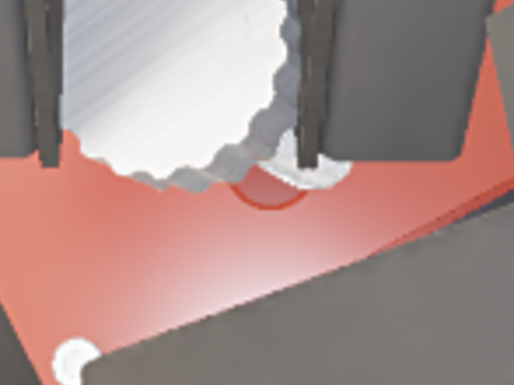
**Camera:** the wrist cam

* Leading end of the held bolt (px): (316, 151)
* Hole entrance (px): (270, 165)
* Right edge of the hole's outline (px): (310, 164)
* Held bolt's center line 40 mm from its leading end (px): (191, 68)
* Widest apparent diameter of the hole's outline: 79 px
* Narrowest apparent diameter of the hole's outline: 77 px
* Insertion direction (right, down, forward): [0.12, 0.13, 0.99]

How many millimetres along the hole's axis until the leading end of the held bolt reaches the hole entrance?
Unclear from nearly end-on: about 0 to 16 mm. A side view would settle it.
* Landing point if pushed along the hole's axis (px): (313, 168)
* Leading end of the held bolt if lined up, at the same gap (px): (270, 148)

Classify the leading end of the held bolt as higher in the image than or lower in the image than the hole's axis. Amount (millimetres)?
Lower, 0.5 mm

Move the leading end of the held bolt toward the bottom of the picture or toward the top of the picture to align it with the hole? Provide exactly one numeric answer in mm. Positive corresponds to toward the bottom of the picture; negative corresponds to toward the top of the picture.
-0.5

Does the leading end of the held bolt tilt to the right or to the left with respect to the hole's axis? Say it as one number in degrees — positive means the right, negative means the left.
18.8

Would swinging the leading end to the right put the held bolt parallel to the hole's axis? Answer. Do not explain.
No

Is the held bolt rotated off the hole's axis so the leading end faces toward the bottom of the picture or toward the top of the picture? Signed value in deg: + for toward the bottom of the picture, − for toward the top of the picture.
2.6

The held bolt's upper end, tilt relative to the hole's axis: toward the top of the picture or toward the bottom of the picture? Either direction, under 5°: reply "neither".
neither
